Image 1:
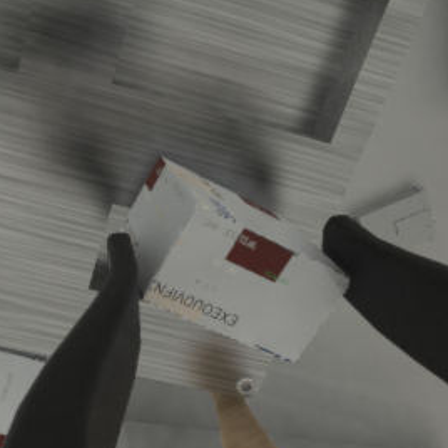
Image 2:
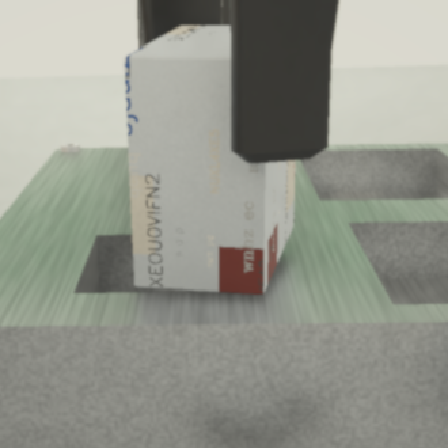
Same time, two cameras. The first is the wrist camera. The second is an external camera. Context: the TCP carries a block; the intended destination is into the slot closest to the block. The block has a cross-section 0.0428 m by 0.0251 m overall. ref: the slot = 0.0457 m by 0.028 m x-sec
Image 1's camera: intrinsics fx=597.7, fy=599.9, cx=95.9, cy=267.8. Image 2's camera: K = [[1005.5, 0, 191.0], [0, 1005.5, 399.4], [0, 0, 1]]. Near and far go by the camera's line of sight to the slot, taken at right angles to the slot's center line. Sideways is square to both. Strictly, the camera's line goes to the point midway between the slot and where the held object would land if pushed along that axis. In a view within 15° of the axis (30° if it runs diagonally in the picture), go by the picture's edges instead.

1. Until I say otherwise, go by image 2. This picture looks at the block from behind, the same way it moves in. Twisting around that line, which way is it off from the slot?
Clockwise.
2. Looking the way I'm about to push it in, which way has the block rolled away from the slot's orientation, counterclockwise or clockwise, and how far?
Clockwise, 12°.
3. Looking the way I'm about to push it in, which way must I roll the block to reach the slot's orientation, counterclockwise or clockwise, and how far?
Counterclockwise, 12°.
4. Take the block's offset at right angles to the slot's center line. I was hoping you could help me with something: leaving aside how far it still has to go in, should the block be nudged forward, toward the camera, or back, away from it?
back
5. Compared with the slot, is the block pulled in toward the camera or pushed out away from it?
Pulled in
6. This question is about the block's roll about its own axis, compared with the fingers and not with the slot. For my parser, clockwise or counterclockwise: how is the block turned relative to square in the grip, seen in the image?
clockwise
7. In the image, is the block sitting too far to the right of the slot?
Yes
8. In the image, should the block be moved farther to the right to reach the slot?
No
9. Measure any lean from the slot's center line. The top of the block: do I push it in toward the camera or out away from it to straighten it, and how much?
Out away from the camera, 4 degrees
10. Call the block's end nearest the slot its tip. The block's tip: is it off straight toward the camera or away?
Away, by 4°.
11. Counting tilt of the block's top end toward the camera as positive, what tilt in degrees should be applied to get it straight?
-4°
